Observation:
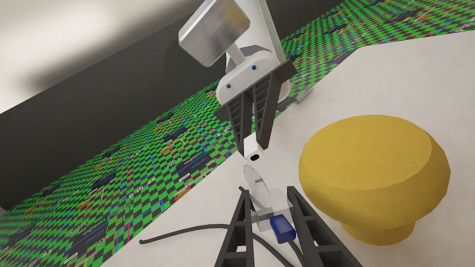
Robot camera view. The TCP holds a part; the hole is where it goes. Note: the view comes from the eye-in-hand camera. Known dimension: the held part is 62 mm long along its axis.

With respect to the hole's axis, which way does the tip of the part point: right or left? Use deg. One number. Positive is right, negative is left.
-14.3

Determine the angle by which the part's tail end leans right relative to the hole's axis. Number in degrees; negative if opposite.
14.3

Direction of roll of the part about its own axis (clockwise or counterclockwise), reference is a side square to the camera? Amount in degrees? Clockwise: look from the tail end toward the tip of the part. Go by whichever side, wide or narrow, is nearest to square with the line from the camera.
Can't tell exactly from this view: probably between 48.0° clockwise and 14.0° clockwise. A closer look or another angle would help.

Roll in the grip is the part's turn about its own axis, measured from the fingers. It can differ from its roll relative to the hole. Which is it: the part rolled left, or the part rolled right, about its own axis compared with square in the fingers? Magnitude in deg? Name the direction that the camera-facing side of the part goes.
Hard to tell from this view: somewhere between 22.0° left and 11.0° right. A closer look or another angle would help.

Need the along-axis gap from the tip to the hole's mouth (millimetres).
3 mm

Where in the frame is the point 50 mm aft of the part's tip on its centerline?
(275, 216)

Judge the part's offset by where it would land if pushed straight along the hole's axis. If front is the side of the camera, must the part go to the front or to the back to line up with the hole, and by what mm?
To the front, 4 mm.

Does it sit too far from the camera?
Yes.

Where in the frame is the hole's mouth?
(254, 157)

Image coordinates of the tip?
(246, 166)

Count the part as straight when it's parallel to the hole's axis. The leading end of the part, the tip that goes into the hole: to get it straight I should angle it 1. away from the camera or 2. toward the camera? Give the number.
2

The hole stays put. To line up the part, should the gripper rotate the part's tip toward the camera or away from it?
Rotate the tip 10.4° toward the camera.

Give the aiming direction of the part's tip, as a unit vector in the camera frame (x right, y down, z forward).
[-0.23, -0.33, 0.92]

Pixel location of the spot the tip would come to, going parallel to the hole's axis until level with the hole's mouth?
(246, 163)

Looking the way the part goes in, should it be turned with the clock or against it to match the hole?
Against it

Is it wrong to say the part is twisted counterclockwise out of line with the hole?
Yes

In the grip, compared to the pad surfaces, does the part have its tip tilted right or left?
left

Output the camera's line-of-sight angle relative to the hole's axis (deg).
37.2°
